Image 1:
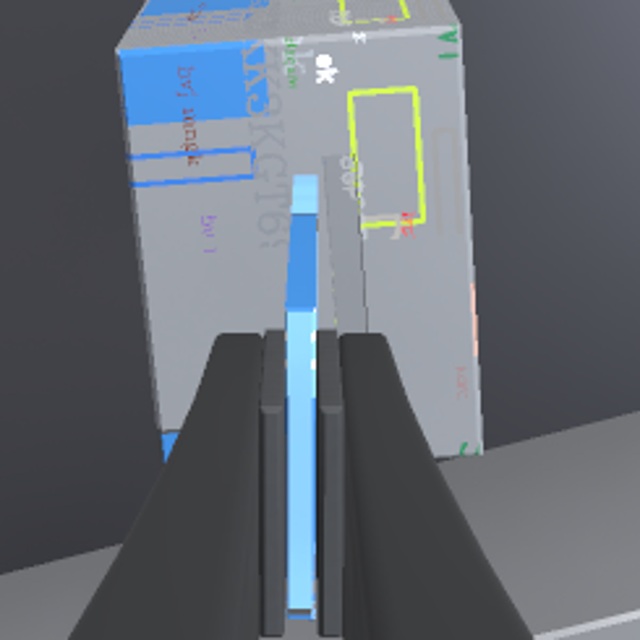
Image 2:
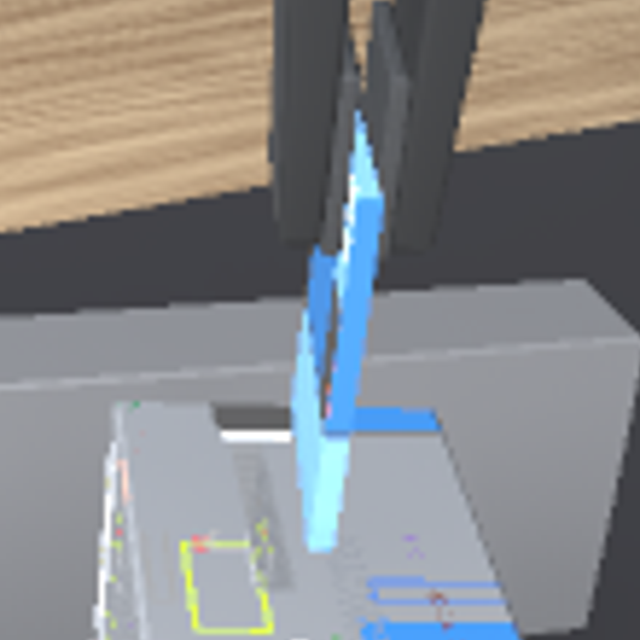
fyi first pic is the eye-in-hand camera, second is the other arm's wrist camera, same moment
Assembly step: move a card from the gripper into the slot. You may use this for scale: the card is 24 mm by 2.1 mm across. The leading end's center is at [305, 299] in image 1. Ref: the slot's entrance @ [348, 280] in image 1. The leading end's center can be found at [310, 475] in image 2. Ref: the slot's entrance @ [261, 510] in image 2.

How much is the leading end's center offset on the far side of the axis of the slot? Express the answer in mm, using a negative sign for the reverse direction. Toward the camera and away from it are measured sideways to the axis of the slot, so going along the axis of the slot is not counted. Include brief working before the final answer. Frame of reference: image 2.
Image 2: leading end at [310, 475], slot at [261, 510]
Image 1: leading end at [305, 299], slot at [348, 280]
Let g be the gap along the axis, d the offset away from image 2's camera, and s the offset to the right in image 2
s ≈ 4.0 mm
In image 2 it looks 3.5 mm out along the axis: 0.85 g + 0.53 d - 0.01 s = 3.5
In image 1 it looks 1.5 mm out along the axis: 0.37 g + 0.91 d - 0.18 s = 1.5
Solving: g = 3.5 mm, d = 1.0 mm
Final answer: 1.0

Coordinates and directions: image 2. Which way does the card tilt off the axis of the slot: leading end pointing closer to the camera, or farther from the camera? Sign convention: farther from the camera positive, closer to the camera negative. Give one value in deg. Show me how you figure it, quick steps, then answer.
If it were straight, the card would be seen about 59° from end-on
It's seen about 59° from end-on
Its tail end leans 59 - 59 = 0°
Final answer: 0

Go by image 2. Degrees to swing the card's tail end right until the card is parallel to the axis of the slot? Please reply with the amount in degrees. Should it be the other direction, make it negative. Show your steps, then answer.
Leading end at [310, 475]
30 mm back along its center line: [353, 160]
If it were straight, that would be at [349, 158]
The difference has a component of 3.5 px right
At about 12.3 px/mm, that's 3.5 / 12.3 = 0.3 mm
Its tail end leans asin(0.3 / 30) = 1° that way, so its leading end points left
Final answer: -1

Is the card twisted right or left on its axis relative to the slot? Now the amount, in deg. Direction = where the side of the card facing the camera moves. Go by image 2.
4° left
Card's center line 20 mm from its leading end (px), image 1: [302, 394]
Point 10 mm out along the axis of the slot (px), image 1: [351, 322]
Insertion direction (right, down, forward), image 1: [0.01, -0.23, 0.97]
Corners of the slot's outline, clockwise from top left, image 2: [228, 438], [261, 439], [296, 590], [260, 590]
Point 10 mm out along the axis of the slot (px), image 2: [272, 411]
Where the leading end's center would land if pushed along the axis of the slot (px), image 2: [306, 510]
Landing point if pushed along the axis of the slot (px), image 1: [305, 285]
